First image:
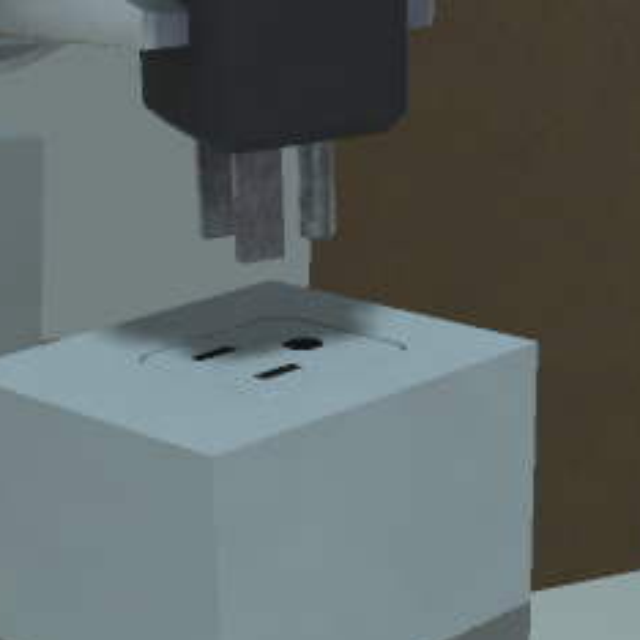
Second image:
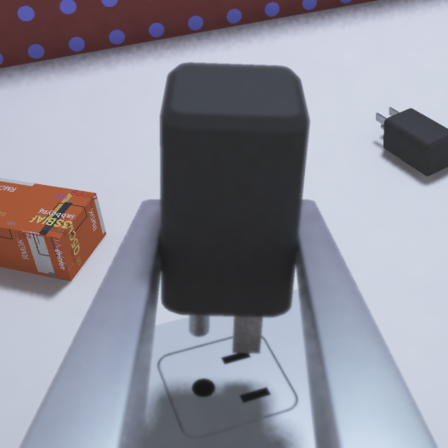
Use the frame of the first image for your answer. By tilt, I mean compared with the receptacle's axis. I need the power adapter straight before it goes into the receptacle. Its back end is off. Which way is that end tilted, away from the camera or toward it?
Toward the camera.
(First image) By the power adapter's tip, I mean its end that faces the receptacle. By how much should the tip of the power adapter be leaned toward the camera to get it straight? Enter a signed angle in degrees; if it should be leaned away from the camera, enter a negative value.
3°
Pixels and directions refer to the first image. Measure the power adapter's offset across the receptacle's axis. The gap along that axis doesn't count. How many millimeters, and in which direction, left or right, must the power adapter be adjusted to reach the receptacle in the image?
1.1 mm, left
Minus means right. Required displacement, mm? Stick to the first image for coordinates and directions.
1.1 mm
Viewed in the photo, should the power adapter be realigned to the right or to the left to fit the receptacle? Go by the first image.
Left
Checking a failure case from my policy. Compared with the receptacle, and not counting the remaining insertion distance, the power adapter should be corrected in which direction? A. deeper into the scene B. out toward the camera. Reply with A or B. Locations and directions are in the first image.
A
